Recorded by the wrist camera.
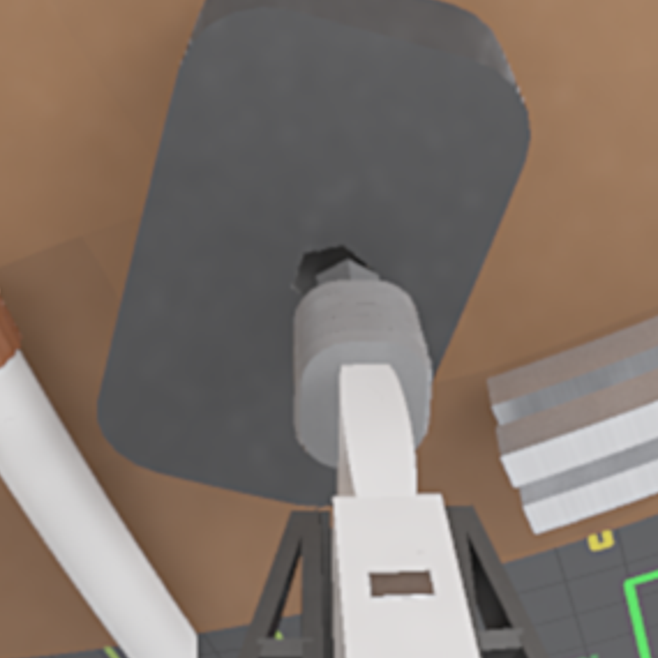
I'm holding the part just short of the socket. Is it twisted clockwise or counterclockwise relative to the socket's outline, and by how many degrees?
Counterclockwise, 15 degrees.
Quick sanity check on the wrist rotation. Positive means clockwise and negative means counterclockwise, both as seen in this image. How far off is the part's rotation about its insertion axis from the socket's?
-15°
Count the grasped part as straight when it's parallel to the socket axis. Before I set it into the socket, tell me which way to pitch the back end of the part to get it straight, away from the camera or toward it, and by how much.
Away from the camera by 9°
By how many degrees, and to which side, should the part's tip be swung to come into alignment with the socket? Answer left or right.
3 degrees, right
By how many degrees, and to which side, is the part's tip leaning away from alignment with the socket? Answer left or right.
3 degrees, left
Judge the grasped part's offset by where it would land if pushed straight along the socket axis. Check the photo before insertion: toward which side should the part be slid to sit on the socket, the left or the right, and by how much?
The left, 2 mm
